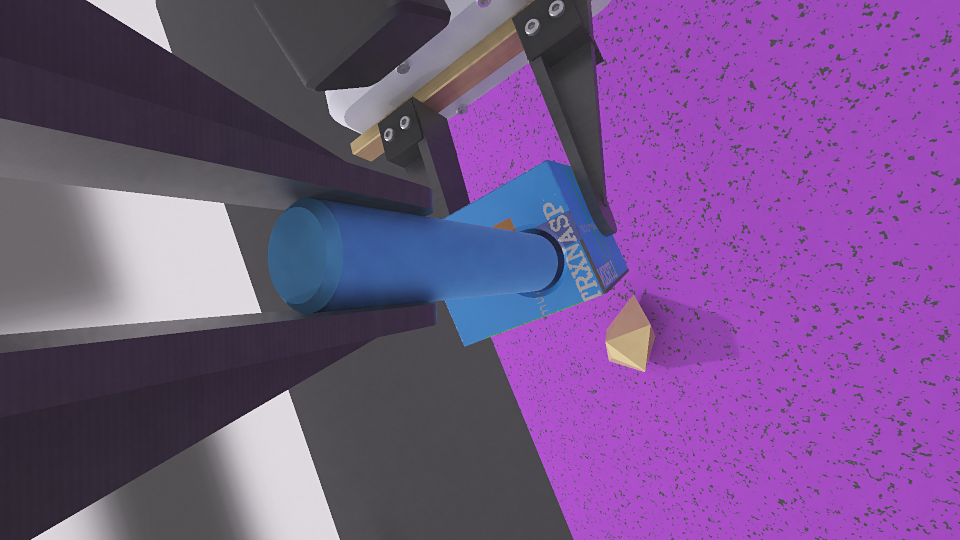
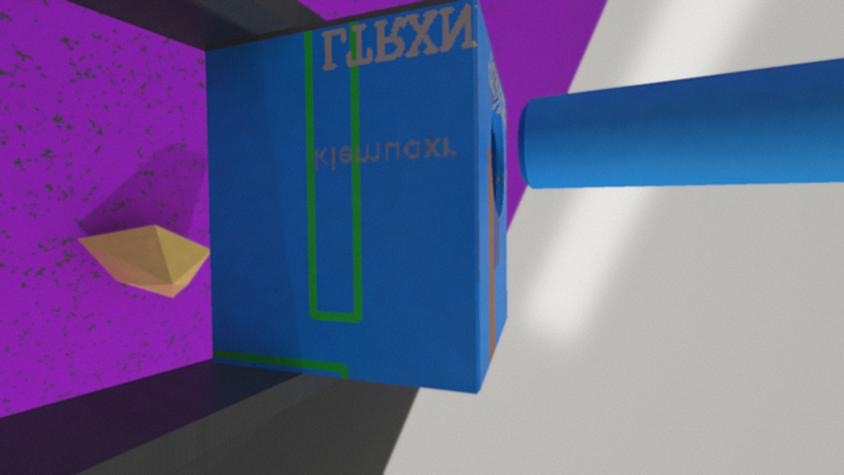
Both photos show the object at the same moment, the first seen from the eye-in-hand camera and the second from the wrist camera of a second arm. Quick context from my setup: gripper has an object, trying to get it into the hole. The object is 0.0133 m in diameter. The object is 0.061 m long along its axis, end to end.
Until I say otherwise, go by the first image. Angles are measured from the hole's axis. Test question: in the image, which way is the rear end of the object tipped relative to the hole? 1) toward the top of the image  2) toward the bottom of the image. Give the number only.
1
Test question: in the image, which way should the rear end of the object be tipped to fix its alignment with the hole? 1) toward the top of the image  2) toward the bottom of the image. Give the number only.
2
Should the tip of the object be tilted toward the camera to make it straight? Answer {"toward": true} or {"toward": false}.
{"toward": false}
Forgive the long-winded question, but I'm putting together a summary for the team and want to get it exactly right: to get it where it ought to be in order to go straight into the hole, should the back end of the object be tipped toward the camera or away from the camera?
Toward
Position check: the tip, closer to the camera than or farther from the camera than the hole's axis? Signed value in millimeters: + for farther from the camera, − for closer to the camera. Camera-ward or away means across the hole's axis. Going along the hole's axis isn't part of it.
-1.9
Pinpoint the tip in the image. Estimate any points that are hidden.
[533, 262]
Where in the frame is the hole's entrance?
[531, 261]
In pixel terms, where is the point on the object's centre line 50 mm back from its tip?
[371, 257]
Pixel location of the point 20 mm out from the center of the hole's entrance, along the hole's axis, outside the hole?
[497, 273]
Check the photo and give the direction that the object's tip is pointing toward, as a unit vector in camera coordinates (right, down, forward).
[0.54, 0.00, 0.84]
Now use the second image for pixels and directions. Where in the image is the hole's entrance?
[498, 158]
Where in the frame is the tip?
[525, 145]
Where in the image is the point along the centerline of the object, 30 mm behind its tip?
[789, 125]
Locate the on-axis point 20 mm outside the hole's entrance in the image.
[645, 148]
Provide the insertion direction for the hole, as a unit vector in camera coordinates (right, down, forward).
[-0.95, 0.01, 0.30]
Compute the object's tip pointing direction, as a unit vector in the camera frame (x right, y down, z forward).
[-0.89, -0.04, 0.46]
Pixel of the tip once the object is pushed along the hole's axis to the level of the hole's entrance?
[498, 147]
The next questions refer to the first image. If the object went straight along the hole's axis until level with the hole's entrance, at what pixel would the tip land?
[538, 260]
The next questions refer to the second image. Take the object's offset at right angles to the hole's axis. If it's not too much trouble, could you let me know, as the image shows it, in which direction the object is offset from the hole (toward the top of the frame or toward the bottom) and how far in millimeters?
Toward the top of the frame, 1.7 mm
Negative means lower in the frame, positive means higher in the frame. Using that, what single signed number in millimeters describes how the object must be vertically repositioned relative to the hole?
-1.7 mm
